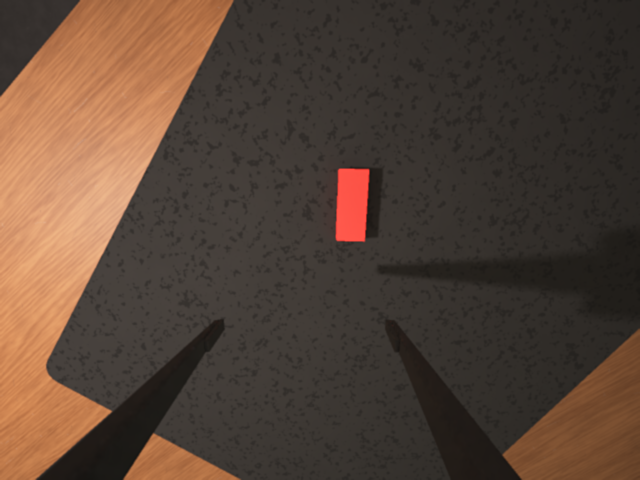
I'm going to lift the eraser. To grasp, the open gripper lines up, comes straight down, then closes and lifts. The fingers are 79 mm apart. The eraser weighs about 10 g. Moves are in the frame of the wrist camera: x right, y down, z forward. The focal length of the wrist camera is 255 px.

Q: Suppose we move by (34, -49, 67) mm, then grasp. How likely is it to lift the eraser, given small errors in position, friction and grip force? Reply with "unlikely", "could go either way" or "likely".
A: could go either way

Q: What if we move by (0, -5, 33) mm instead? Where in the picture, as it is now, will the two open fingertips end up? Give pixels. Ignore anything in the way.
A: (244, 299) and (371, 299)

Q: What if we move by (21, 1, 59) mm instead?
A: (284, 298) and (393, 298)

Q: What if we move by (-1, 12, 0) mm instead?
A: (221, 348) and (382, 349)

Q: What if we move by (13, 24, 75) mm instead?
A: (276, 323) and (376, 323)
